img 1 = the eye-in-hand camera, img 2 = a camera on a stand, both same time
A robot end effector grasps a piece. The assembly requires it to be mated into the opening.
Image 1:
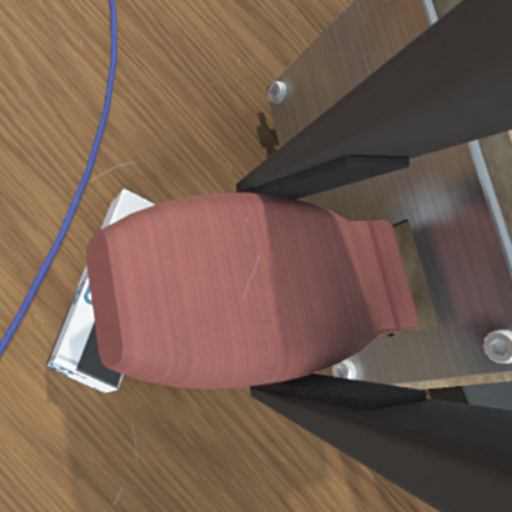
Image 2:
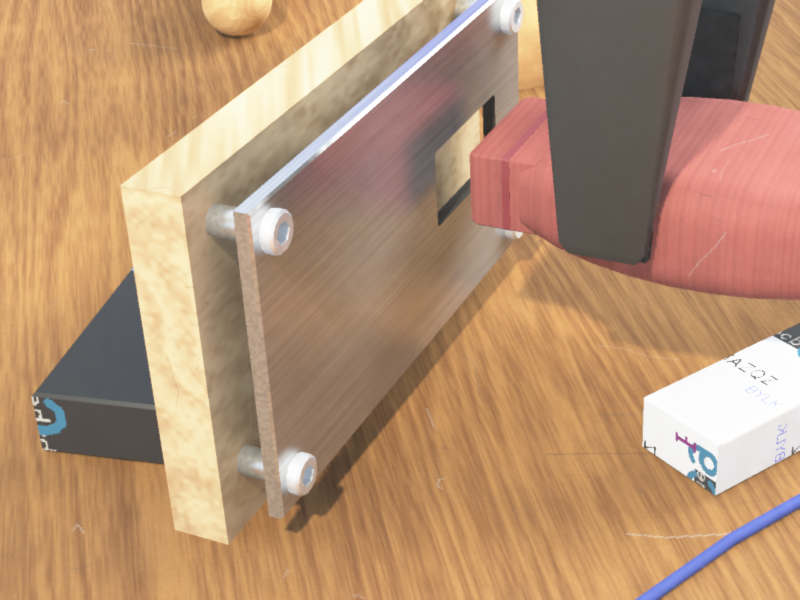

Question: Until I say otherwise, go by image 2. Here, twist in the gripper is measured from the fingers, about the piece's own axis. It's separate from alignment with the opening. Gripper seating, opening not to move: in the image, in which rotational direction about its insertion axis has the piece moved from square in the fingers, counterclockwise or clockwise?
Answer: Counterclockwise
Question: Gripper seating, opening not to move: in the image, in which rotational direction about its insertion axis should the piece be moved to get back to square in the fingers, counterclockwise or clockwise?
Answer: Clockwise
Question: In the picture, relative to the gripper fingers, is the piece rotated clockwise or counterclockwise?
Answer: It's rotated counterclockwise.
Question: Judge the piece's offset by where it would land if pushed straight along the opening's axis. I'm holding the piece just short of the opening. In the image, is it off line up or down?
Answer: up
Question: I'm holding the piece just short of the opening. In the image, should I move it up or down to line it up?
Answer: down
